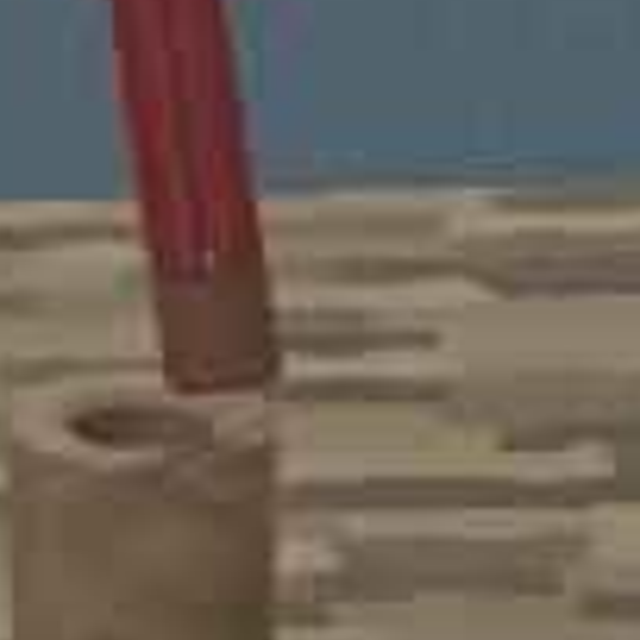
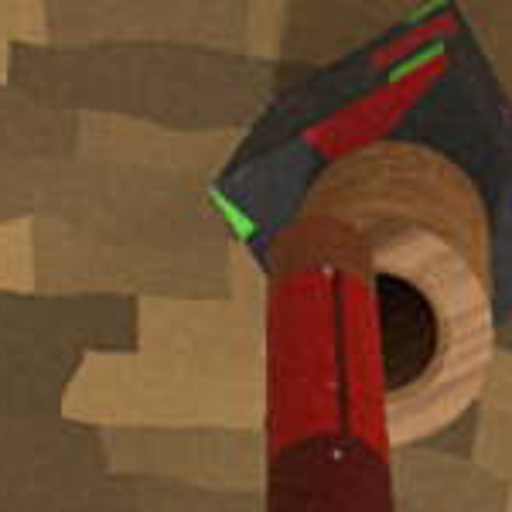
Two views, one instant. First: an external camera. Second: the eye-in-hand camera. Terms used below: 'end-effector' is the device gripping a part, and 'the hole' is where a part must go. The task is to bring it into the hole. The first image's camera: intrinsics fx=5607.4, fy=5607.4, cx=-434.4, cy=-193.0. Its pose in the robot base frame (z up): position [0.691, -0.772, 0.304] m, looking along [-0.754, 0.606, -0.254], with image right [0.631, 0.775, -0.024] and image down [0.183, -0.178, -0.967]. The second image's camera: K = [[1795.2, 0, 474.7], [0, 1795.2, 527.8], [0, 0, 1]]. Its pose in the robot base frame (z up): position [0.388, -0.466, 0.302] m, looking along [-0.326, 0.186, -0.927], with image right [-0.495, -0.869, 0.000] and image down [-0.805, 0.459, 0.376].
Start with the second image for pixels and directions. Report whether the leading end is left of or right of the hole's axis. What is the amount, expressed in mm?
Left, 7.5 mm

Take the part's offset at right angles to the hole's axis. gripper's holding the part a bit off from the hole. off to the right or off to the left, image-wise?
to the left

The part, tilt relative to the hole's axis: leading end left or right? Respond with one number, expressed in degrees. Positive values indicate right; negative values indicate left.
-9

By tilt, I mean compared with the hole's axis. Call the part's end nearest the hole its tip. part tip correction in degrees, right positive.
9

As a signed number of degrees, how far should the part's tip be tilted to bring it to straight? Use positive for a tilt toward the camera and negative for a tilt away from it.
-14°

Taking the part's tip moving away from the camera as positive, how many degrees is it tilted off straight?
-14°

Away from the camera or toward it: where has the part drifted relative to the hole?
Toward it
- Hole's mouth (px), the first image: (142, 418)
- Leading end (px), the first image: (226, 387)
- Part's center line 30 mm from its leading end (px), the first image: (174, 56)
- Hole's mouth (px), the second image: (375, 335)
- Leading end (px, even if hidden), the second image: (320, 257)
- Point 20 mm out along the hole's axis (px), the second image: (365, 394)
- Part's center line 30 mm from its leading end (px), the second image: (326, 427)
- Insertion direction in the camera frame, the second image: [0.00, -0.38, 0.93]
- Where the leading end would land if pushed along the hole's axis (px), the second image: (325, 243)
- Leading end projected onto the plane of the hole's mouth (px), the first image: (225, 453)

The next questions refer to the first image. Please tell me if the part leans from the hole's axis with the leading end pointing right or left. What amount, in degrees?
Right, 9°

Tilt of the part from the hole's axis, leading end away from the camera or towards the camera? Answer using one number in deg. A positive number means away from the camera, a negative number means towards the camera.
-14

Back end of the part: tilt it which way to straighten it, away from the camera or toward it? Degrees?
Toward the camera, 14°
